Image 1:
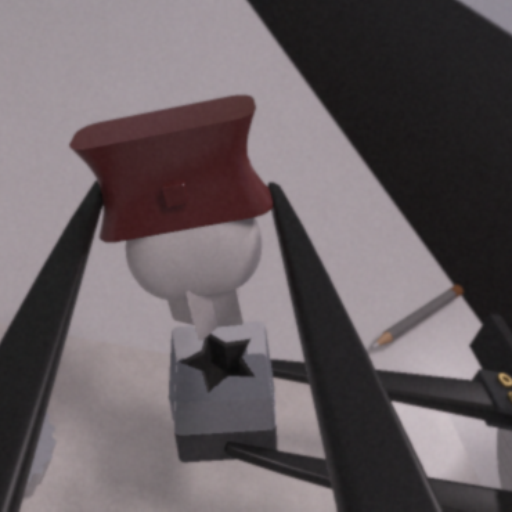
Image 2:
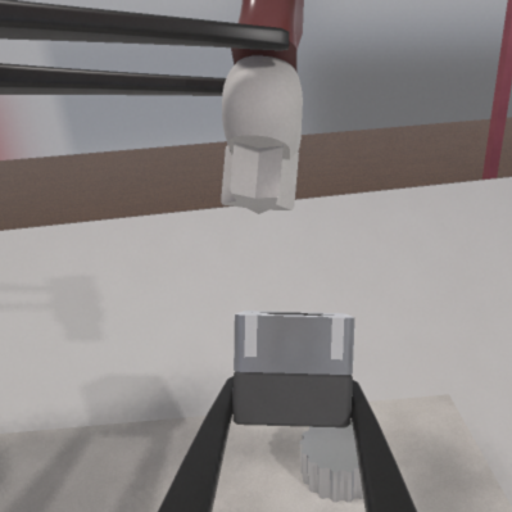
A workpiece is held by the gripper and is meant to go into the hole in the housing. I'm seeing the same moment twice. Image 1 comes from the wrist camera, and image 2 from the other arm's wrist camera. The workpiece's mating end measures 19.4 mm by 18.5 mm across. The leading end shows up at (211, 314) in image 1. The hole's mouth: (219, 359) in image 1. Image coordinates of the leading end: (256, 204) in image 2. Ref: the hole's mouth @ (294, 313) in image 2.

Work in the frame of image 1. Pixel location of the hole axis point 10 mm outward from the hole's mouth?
(217, 334)

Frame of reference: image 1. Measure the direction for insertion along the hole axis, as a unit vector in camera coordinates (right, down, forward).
[0.10, 0.89, 0.44]

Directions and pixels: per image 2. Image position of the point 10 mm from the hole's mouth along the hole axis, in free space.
(295, 275)

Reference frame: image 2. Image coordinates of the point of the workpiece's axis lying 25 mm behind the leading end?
(264, 108)

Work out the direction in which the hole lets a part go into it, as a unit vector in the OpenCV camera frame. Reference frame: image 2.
[-0.03, 0.99, 0.10]

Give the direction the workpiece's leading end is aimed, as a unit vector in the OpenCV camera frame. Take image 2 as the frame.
[-0.08, 1.00, -0.02]

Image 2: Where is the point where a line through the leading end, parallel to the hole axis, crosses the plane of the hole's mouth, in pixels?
(254, 312)

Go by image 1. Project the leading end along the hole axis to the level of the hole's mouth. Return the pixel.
(219, 389)

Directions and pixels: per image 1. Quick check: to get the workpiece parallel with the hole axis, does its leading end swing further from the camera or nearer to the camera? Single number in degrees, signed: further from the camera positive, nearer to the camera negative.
4

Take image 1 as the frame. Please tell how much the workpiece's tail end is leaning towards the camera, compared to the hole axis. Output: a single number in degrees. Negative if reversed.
-4

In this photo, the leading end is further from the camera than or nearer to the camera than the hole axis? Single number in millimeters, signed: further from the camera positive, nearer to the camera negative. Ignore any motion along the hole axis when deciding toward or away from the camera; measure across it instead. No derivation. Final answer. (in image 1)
-10.7

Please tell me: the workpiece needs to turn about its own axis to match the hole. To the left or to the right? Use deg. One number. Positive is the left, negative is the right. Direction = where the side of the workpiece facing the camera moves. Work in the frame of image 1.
0

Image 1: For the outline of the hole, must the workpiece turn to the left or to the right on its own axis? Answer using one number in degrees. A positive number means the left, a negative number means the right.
0

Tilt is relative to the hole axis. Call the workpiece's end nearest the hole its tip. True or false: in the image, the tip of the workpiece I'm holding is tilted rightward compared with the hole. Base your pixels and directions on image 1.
True

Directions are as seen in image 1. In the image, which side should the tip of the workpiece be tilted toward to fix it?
Left

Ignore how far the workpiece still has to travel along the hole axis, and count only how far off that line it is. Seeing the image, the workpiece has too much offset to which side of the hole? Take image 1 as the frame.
The left
